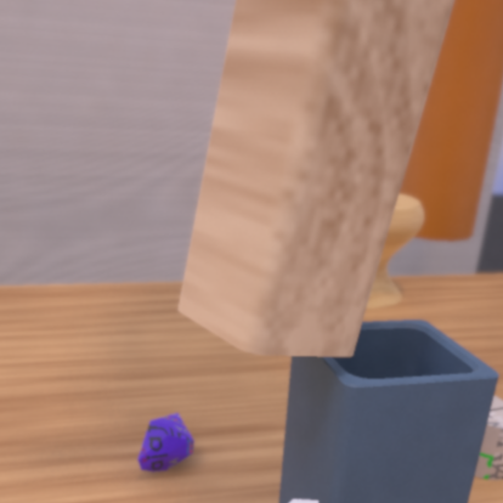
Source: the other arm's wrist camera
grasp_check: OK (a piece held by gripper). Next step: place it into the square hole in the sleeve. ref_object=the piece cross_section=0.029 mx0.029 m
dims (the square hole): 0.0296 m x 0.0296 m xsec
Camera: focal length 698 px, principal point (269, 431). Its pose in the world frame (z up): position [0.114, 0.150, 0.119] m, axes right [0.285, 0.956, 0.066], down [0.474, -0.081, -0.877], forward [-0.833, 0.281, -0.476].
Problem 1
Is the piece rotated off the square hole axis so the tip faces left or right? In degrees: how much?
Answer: 9° left
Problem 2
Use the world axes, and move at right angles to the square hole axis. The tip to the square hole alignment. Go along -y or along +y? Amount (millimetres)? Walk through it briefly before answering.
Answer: Move right ≈ 27.7 mm, along [0.40, 0.92, 0.00]
Move to the far side ≈ 16.0 mm, along [-0.92, 0.40, 0.00]
y: 27.7 × 0.92 + 16.0 × 0.4 = 31.9 mm
Answer: 31.9 mm +y
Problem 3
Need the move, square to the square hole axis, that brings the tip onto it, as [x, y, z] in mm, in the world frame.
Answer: [-3.7, 31.7, 0.0]
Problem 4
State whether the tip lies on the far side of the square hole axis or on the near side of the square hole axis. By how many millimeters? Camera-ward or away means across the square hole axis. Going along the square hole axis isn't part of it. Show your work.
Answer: Tip at (265, 331), square hole at (391, 348)
Gap along the axis ≈ 6.8 mm
Pushed straight in, it lands at (263, 361)
Its miss has a component of 27.0 px to the near side
Scale that way ≈ 1.69 px/mm
Offset = 27.0 / 1.69 = 16.0 mm
Answer: 16.0 mm to the near side
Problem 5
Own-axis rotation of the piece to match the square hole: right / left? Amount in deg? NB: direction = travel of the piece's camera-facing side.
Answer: 19° left
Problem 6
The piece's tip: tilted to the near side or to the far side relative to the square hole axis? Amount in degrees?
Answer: 8° to the near side
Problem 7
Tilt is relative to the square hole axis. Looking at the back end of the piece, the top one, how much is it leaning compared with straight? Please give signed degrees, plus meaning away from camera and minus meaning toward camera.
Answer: +8°
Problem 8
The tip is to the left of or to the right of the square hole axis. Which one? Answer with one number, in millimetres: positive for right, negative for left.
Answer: -27.7
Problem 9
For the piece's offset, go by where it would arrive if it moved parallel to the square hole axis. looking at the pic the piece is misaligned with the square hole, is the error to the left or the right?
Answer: to the left
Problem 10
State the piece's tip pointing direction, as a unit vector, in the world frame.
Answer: [0.06, -0.19, -0.98]
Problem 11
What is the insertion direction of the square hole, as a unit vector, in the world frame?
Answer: [0.00, 0.00, -1.00]
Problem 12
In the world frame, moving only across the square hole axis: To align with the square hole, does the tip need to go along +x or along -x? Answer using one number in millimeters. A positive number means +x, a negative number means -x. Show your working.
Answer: Move right ≈ 27.7 mm, along [0.40, 0.92, 0.00]
Move to the far side ≈ 16.0 mm, along [-0.92, 0.40, 0.00]
x: 27.7 × 0.4 + 16.0 × -0.92 = -3.6 mm
Answer: -3.6
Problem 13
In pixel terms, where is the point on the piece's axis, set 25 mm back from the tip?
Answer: (294, 209)
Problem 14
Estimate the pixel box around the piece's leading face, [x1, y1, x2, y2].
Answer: [171, 306, 360, 357]
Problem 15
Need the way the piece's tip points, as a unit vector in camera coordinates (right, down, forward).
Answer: [-0.23, 0.90, 0.36]
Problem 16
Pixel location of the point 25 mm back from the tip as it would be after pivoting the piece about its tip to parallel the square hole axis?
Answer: (273, 208)
